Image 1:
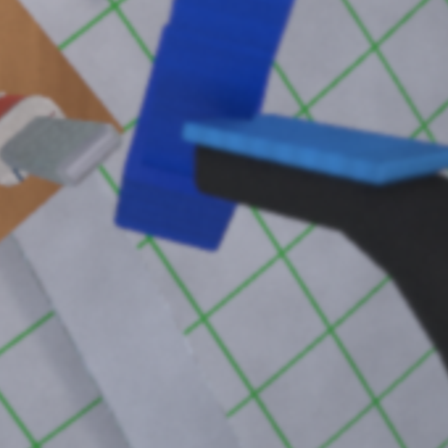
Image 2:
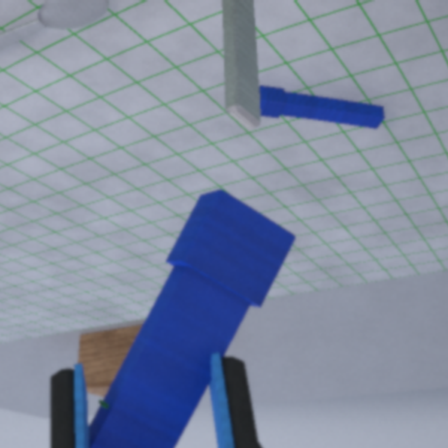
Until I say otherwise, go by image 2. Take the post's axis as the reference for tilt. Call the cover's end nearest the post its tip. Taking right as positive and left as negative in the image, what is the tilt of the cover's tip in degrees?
27°

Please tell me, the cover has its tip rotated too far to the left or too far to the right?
Too far to the right.

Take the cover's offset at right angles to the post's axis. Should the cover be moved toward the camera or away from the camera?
away from the camera

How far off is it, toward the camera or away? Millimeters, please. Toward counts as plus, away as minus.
+4 mm

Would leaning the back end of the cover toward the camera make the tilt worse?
No

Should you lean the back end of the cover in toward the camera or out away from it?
toward
